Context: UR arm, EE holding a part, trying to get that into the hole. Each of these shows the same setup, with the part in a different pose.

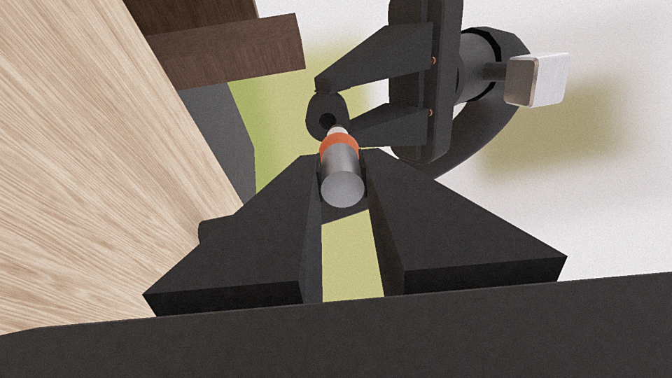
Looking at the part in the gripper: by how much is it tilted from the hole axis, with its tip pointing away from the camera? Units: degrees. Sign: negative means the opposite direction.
-2.7
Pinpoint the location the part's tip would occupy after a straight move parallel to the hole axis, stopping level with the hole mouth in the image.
(336, 126)
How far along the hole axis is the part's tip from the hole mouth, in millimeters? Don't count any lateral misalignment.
8 mm

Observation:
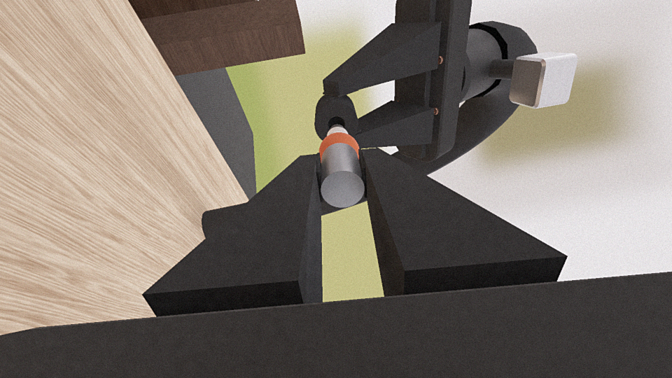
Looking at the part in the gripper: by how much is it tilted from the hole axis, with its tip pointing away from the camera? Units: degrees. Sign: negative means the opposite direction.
0.0
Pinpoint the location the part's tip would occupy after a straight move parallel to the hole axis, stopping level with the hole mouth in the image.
(336, 124)
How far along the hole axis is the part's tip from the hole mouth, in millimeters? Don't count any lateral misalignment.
10 mm

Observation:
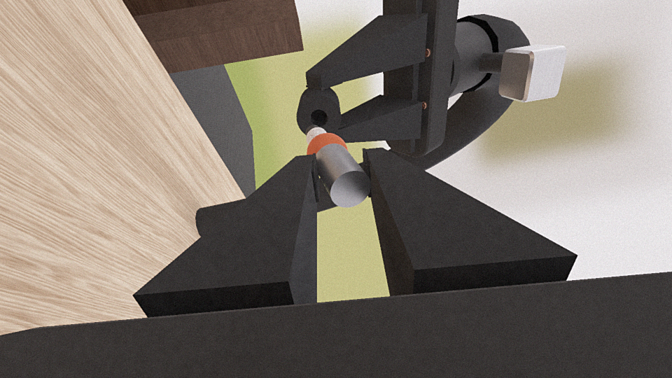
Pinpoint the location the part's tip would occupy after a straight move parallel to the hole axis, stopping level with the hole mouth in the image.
(313, 125)
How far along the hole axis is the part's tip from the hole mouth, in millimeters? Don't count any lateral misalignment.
10 mm

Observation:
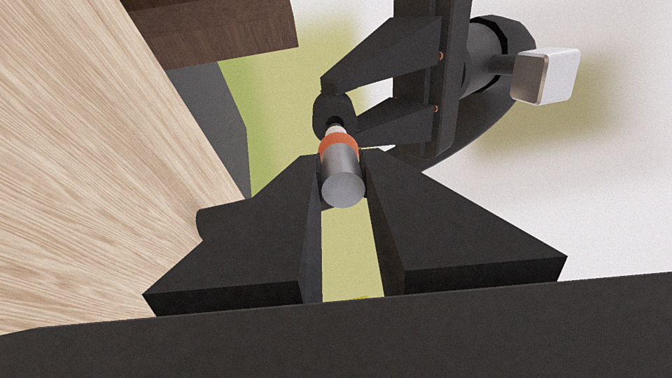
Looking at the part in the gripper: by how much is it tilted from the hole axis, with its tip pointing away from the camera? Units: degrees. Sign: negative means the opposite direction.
0.0
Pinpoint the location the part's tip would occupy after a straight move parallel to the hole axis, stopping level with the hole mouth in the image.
(334, 127)
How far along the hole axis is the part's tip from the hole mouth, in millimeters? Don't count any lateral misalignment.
4 mm

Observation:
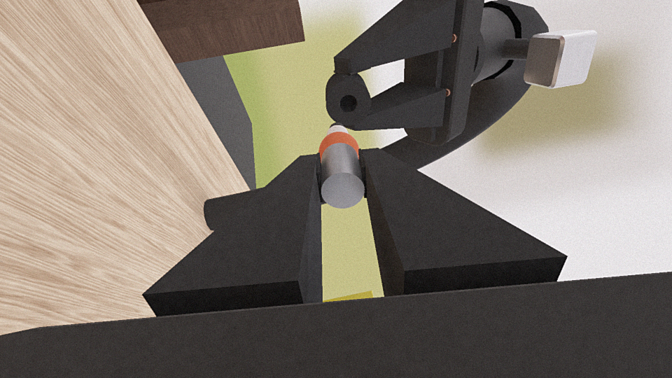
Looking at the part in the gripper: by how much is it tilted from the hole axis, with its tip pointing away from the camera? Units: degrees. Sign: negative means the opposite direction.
0.0
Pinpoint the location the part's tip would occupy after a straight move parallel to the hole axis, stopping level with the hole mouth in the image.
(336, 122)
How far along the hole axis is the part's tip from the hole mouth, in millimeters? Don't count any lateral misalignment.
10 mm

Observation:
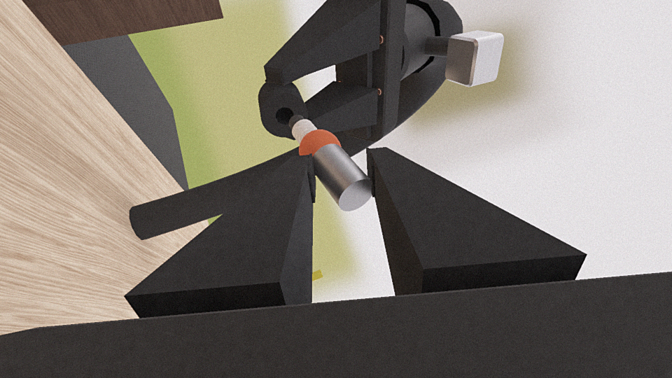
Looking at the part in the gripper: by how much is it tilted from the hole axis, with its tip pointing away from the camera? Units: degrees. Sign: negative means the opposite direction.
-9.5
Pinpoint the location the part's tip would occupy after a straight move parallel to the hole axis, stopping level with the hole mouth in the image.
(293, 114)
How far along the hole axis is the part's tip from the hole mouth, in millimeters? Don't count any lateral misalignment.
9 mm
